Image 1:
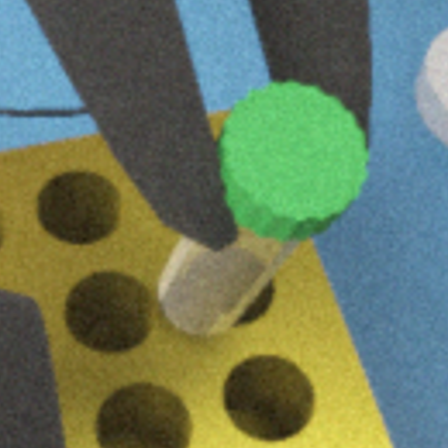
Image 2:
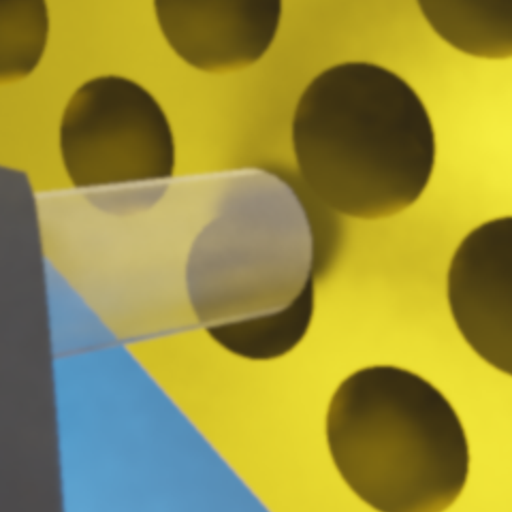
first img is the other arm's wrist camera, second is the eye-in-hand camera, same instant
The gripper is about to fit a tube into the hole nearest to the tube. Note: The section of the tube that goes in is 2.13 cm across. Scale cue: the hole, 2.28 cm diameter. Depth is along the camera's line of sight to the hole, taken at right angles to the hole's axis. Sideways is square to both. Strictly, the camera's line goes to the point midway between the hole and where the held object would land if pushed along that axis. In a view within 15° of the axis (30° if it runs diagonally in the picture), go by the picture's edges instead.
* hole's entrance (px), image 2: (248, 286)
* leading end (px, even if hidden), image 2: (258, 241)
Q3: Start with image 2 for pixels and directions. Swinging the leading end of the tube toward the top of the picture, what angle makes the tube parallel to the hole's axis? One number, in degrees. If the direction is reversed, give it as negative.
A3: 9
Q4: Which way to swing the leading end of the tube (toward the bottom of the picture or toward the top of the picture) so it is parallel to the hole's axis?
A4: up
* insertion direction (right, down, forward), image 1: [-0.02, 0.51, 0.86]
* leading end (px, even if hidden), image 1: (200, 294)
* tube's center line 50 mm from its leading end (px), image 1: (251, 218)
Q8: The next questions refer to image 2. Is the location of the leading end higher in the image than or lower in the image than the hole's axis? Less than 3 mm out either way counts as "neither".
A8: higher
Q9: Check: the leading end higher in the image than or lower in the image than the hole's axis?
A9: higher
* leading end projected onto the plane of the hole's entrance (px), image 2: (269, 236)
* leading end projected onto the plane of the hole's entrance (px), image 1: (199, 300)
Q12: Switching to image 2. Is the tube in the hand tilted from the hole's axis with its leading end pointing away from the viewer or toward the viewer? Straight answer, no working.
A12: toward
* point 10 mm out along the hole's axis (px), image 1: (236, 266)
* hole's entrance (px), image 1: (230, 285)
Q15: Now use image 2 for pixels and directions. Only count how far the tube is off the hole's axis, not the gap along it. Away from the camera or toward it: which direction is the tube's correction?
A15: Away from the camera.
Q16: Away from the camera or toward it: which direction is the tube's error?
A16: Toward the camera.
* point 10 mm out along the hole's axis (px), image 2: (212, 303)
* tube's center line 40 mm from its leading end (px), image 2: (60, 273)
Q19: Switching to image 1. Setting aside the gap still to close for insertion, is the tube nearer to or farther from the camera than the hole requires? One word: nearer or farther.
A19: nearer
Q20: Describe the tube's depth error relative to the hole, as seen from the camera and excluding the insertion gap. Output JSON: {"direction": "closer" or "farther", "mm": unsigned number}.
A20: {"direction": "closer", "mm": 6.5}
